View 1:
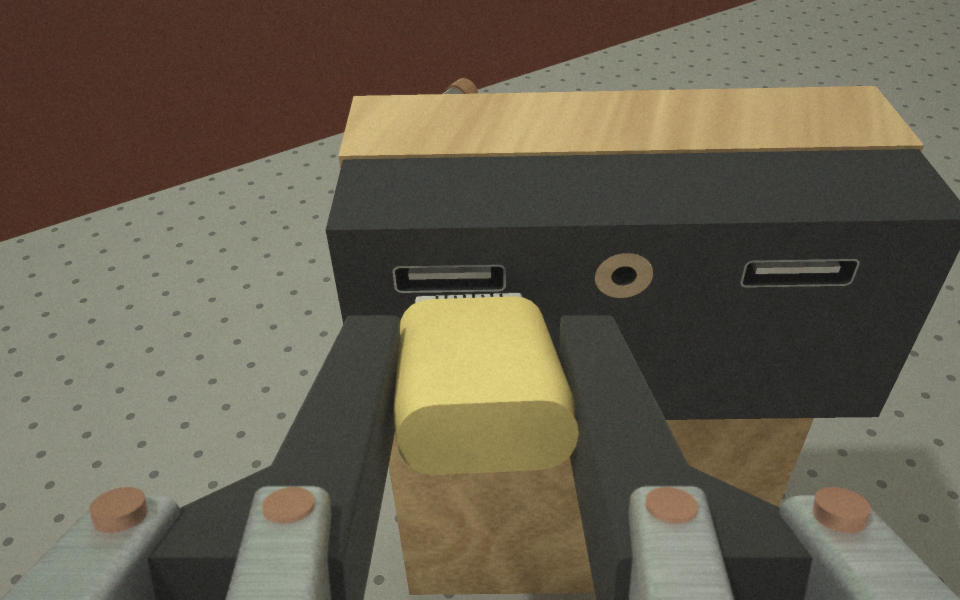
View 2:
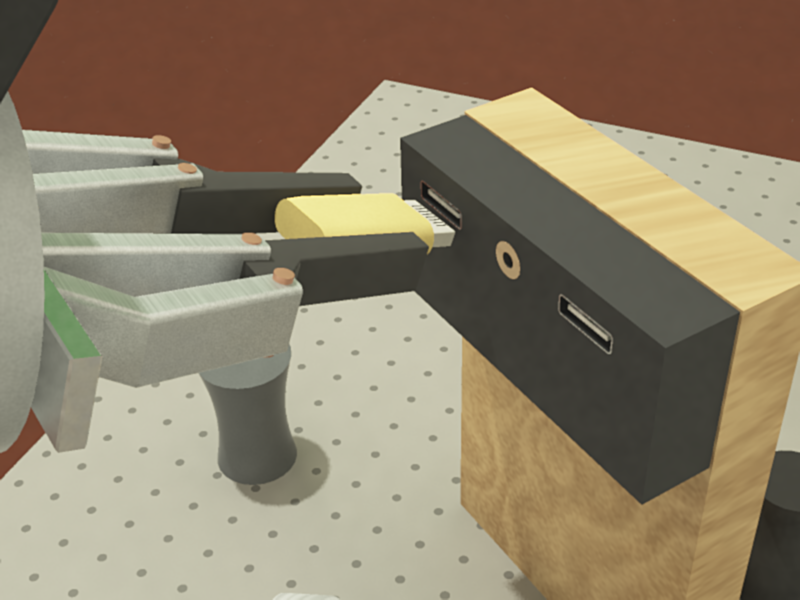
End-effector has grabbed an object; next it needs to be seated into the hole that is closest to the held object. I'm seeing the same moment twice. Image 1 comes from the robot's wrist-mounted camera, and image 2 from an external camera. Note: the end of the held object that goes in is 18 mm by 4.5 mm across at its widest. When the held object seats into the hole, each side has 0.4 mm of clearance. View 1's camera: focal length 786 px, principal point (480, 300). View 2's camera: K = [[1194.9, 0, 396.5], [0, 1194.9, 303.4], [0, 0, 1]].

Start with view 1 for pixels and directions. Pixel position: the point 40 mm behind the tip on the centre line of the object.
(486, 422)

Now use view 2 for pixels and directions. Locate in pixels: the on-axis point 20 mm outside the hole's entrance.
(377, 228)

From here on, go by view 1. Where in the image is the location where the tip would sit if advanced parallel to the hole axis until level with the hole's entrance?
(469, 287)

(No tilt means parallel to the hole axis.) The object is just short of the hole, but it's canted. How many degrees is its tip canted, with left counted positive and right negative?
+3.0°

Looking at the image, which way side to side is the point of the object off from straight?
Left

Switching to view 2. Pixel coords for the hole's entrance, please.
(440, 204)

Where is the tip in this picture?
(432, 222)

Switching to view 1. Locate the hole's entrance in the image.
(449, 278)

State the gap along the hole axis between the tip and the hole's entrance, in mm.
4.9 mm

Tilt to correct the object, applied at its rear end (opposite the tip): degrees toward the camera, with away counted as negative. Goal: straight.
-21.1°

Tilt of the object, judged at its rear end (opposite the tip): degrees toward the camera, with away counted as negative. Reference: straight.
21.1°

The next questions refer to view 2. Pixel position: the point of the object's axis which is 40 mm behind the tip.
(311, 229)

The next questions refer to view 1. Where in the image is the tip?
(468, 306)

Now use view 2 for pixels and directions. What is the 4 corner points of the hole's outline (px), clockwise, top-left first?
(421, 180), (460, 212), (460, 229), (421, 196)

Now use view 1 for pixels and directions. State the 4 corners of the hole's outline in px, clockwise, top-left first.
(394, 268), (503, 266), (503, 289), (397, 291)

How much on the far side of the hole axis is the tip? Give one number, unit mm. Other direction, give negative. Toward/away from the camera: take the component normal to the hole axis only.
1.9

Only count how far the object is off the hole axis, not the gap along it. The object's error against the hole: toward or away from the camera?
Away

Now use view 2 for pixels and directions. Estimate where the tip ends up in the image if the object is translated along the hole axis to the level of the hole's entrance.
(447, 216)

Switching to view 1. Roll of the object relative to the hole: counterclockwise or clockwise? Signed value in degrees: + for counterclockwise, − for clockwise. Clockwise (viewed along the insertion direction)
-1.2
